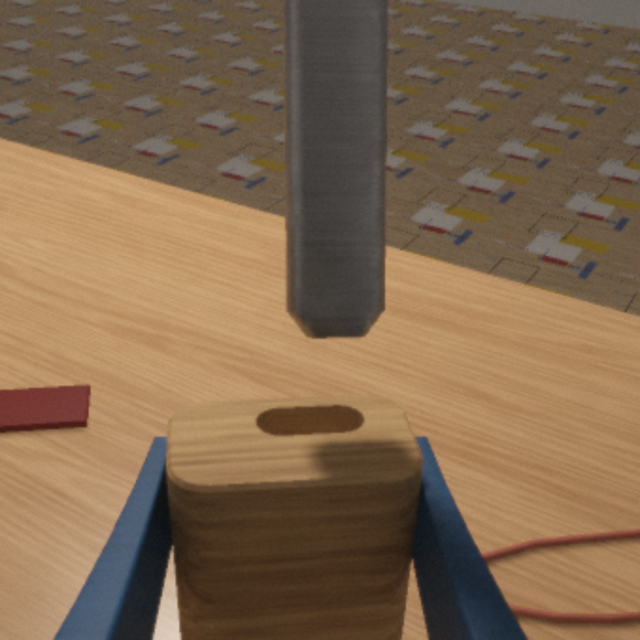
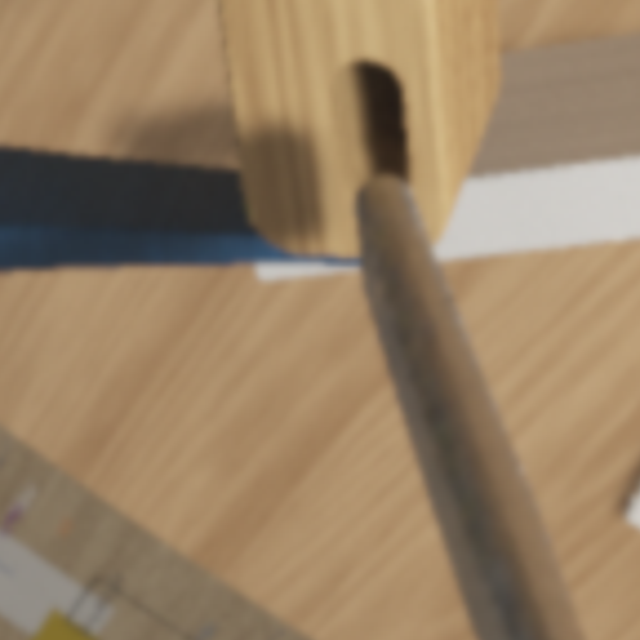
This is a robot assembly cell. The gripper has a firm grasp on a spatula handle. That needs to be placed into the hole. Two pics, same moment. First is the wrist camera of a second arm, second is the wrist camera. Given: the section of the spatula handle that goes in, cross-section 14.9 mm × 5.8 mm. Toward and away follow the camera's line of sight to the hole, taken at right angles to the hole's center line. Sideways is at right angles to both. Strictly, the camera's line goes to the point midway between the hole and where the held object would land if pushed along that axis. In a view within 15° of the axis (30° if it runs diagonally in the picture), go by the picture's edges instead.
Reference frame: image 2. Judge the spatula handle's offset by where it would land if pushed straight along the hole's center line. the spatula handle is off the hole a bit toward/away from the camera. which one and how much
away, 2 mm
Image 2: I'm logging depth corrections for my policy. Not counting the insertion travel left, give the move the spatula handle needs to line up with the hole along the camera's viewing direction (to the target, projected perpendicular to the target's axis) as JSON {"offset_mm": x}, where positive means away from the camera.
{"offset_mm": -2}
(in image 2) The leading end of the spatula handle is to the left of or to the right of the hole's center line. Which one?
Right
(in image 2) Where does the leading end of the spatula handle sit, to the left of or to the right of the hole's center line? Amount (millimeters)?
Right, 5 mm
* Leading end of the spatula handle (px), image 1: (335, 336)
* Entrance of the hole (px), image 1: (310, 420)
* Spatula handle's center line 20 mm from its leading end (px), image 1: (335, 200)
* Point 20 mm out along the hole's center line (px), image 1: (313, 302)
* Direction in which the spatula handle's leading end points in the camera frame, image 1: [0.01, 0.98, 0.18]
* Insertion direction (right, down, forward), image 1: [-0.01, 0.85, 0.53]
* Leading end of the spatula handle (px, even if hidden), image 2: (381, 225)
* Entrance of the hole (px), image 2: (372, 133)
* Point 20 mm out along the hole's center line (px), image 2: (323, 224)
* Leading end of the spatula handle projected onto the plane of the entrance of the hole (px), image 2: (407, 168)
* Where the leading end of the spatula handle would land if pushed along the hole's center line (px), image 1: (332, 406)
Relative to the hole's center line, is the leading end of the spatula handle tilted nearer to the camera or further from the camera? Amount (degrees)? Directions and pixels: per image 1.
Nearer, 22°
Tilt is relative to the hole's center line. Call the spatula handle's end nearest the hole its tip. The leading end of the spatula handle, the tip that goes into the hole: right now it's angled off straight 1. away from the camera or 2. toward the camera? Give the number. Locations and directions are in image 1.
2
